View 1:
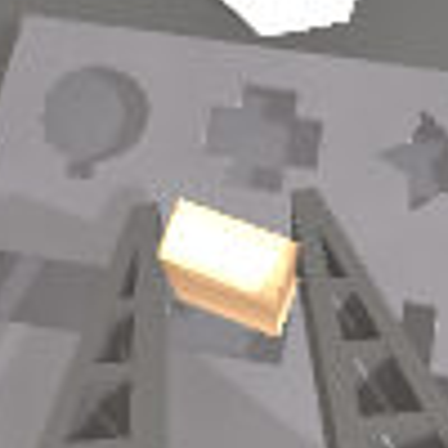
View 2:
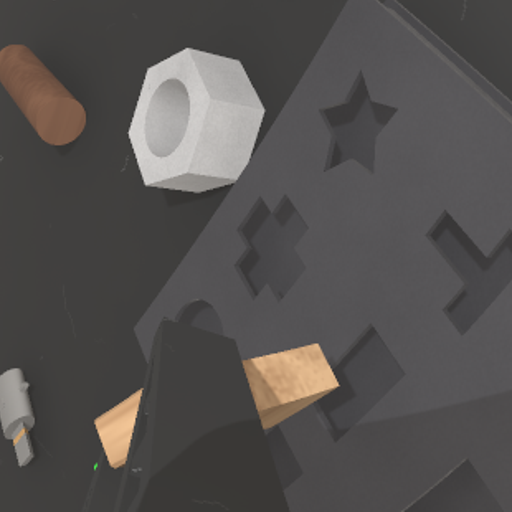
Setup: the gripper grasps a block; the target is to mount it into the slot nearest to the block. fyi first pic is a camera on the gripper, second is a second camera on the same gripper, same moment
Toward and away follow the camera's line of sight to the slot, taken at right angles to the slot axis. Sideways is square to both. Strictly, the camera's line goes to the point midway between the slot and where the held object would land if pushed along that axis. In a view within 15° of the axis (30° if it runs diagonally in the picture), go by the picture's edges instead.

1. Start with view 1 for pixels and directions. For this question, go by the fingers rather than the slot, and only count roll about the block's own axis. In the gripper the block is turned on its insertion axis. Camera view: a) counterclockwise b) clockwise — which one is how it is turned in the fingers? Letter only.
b
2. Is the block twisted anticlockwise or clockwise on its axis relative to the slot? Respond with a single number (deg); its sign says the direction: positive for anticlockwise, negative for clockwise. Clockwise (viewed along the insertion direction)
-12
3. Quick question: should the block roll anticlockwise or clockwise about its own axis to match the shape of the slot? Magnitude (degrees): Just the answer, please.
Anticlockwise, 12°
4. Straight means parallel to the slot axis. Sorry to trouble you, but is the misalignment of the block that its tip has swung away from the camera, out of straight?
Yes
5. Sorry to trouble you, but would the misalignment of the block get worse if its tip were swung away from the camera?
Yes
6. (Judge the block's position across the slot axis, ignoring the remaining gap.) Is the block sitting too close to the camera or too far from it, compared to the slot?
Too close
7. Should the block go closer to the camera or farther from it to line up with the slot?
Farther
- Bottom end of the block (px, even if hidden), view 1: x=237, y=294
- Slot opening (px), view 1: x=227, y=321
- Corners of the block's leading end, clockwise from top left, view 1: x=200, y=257, x=291, y=292, x=275, y=333, x=183, y=297
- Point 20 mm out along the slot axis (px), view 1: x=223, y=289
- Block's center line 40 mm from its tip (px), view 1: x=228, y=251
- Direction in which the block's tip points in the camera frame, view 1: [0.05, 0.28, 0.96]
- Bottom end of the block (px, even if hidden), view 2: x=296, y=386
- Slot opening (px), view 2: x=353, y=384
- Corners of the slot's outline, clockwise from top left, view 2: x=370, y=322, x=405, y=374, x=335, y=442, x=306, y=392
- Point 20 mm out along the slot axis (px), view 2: x=285, y=392
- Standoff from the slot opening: 19.4 mm
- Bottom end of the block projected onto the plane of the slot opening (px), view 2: x=361, y=378
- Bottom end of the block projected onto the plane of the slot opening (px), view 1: x=239, y=325
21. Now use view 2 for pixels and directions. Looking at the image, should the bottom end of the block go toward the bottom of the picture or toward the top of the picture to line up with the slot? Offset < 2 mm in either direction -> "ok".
ok
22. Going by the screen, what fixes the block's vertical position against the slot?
Bring it lower
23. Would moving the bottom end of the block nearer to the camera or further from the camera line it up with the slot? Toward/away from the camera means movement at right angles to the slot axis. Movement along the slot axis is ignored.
Further
